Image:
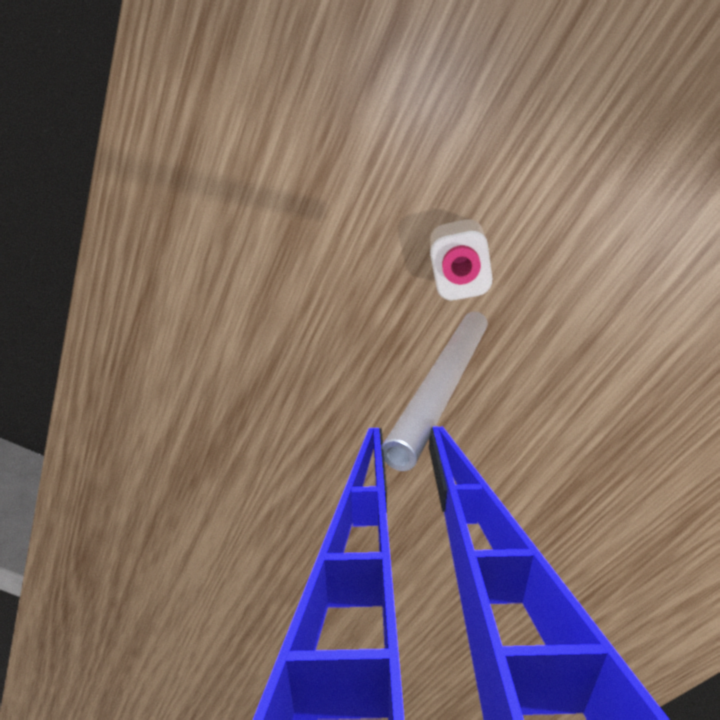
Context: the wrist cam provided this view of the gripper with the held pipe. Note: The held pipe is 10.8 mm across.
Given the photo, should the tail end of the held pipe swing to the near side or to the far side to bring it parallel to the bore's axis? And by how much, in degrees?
Far side, 6°

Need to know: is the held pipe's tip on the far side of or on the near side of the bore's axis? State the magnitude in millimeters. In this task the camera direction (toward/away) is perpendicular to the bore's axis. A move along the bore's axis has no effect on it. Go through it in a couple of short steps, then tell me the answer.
Leading end at (475, 322), bore at (461, 266)
Gap along the axis ≈ 77.5 mm
Pushed straight in, it lands at (464, 268)
Its miss has a component of 1.8 px to the far side
Scale that way ≈ 1.63 px/mm
Offset = 1.8 / 1.63 = 1.1 mm
Answer: Far side, 1.1 mm

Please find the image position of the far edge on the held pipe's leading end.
(477, 333)

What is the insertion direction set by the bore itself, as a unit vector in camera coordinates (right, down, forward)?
[0.12, -0.48, 0.87]

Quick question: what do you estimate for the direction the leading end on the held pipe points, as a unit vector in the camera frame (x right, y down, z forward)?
[0.40, -0.43, 0.81]

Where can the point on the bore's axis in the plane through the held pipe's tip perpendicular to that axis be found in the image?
(471, 321)

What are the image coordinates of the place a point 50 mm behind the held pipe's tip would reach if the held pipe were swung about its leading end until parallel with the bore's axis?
(486, 380)

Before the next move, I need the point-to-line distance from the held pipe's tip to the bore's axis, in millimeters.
1.7 mm
